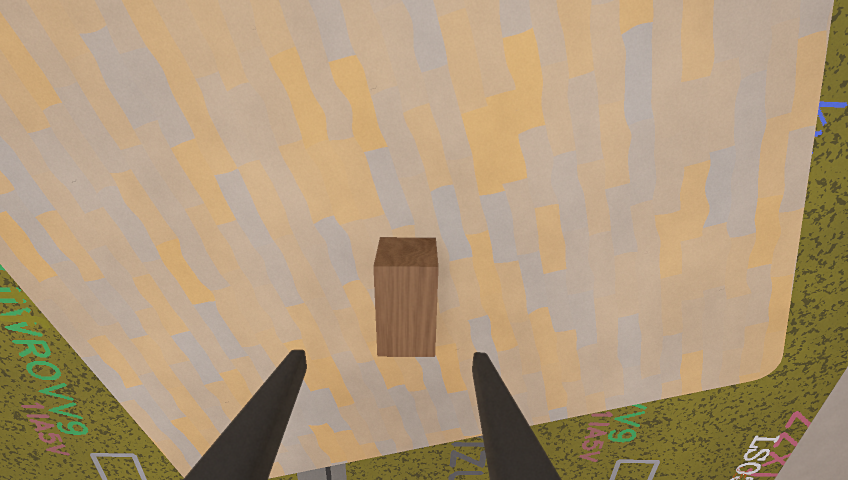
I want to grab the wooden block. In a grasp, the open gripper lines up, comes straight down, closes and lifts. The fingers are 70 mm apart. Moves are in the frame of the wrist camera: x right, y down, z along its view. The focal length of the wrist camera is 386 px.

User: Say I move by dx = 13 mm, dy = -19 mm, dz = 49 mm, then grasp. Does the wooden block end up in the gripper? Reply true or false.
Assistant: true

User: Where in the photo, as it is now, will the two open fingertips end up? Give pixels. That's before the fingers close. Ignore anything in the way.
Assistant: (358, 296) and (485, 298)

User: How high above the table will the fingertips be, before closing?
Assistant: 9 mm

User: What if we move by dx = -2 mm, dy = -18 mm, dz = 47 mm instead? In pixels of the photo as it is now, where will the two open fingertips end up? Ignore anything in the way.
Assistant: (328, 298) and (457, 300)

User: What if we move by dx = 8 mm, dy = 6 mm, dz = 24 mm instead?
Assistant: (338, 356) and (482, 358)

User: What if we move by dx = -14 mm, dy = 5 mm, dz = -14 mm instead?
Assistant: (257, 384) and (440, 387)

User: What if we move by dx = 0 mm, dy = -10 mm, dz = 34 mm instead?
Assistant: (326, 319) and (464, 321)

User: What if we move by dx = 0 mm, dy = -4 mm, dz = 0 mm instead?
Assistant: (306, 350) and (472, 352)

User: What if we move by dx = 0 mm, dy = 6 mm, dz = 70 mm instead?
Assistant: (341, 333) and (458, 335)

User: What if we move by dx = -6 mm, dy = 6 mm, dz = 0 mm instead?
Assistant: (292, 373) and (458, 375)

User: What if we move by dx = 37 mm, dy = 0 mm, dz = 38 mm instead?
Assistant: (400, 336) and (535, 338)
